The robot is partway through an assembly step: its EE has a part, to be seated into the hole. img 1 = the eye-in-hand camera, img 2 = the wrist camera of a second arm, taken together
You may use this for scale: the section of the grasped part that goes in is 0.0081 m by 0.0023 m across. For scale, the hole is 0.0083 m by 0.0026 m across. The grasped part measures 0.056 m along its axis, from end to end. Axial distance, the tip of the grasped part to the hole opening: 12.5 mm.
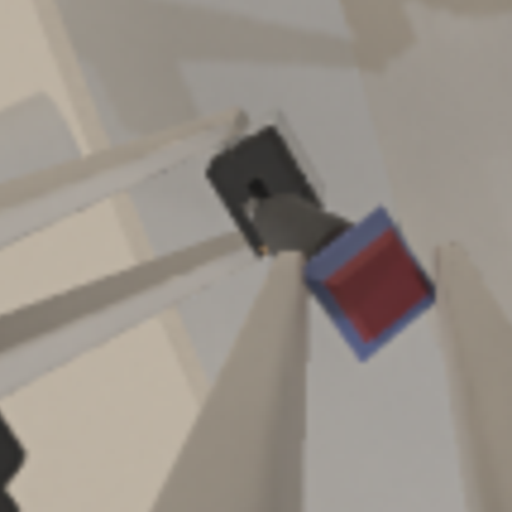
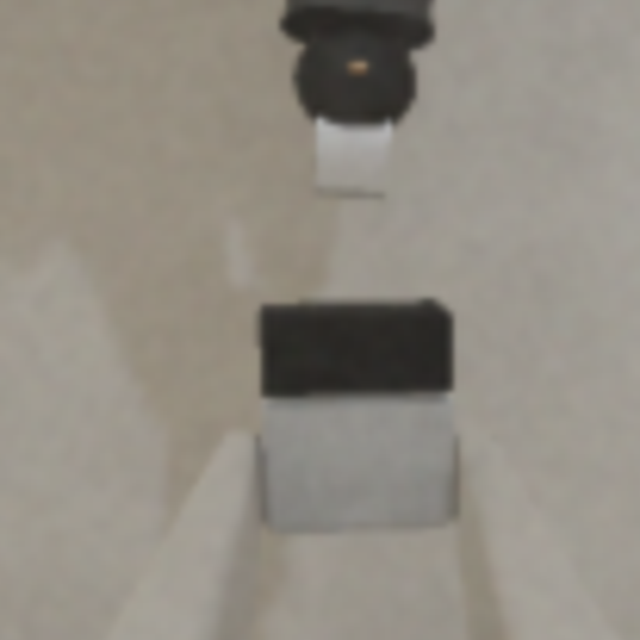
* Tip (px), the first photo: (258,220)
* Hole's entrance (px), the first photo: (263,198)
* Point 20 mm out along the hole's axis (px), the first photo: (254,234)
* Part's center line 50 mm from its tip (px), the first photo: (366,282)
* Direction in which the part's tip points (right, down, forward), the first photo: [-0.42, -0.13, 0.90]
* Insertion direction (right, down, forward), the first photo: [-0.03, -0.28, 0.96]
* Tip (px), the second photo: (350,194)
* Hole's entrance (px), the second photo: (353,307)
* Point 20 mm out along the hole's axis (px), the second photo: (349,125)
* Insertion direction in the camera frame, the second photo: [0.02, 1.00, 0.09]
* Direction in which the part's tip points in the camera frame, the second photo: [-0.03, 0.94, -0.33]
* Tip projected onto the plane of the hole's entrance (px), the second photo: (352,307)
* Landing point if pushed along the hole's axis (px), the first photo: (264,198)
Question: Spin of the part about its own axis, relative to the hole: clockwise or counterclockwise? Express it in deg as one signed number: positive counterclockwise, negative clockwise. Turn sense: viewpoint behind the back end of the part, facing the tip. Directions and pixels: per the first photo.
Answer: 3
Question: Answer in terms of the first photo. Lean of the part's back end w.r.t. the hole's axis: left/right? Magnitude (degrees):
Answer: Right, 20°
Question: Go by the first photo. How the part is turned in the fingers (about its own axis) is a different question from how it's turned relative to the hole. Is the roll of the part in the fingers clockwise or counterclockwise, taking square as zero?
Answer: Counterclockwise
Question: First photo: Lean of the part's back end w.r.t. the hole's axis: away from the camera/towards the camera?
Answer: Towards
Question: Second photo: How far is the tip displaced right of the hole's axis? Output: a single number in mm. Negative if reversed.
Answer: 0.0
